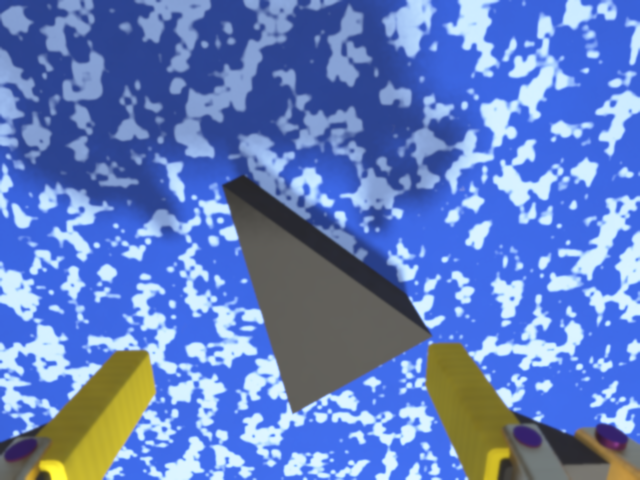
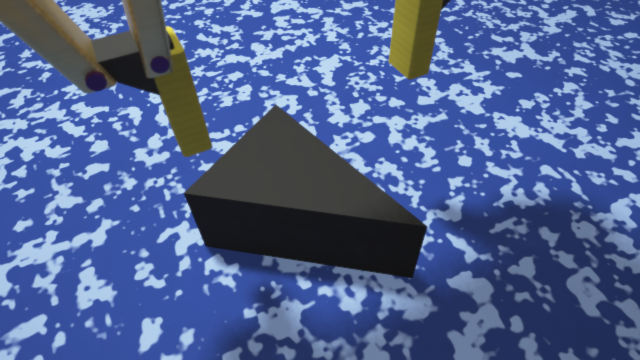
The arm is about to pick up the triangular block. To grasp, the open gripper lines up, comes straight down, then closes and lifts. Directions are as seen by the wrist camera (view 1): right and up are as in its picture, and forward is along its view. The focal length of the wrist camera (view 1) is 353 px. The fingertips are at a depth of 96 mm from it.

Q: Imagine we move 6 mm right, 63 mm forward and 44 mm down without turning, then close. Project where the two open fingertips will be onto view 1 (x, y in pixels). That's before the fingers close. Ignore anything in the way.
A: (233, 417) and (398, 412)

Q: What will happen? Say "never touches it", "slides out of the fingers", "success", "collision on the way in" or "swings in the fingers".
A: never touches it
